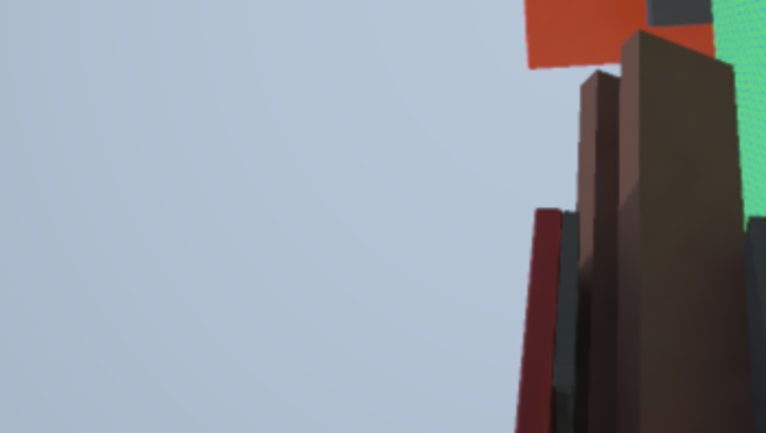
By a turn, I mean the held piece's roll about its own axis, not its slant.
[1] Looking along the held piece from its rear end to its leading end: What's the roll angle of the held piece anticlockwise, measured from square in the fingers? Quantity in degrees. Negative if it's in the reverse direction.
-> -30
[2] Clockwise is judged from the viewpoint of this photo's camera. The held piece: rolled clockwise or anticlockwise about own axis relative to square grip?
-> clockwise
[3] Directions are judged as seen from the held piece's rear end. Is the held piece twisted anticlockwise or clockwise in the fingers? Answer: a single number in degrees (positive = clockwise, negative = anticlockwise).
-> 30
